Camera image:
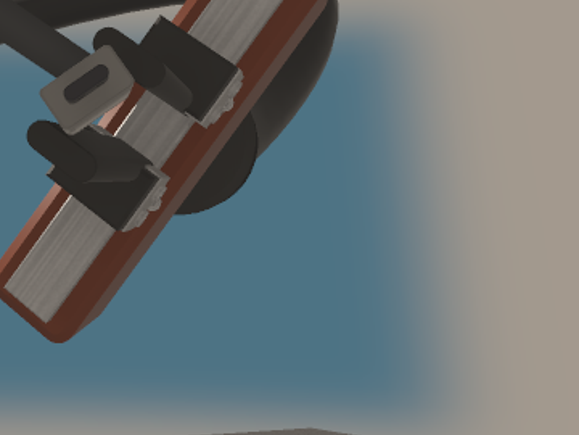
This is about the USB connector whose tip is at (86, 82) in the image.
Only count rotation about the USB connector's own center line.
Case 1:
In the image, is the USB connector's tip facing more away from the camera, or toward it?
toward
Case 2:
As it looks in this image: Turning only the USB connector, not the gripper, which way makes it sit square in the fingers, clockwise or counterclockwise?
counterclockwise
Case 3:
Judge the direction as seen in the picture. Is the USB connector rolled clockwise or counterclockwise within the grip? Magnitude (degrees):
clockwise, 19 degrees
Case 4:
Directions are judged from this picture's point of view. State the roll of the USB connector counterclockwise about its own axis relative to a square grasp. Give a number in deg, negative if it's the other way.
-19
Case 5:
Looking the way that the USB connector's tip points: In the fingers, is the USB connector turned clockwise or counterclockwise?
counterclockwise
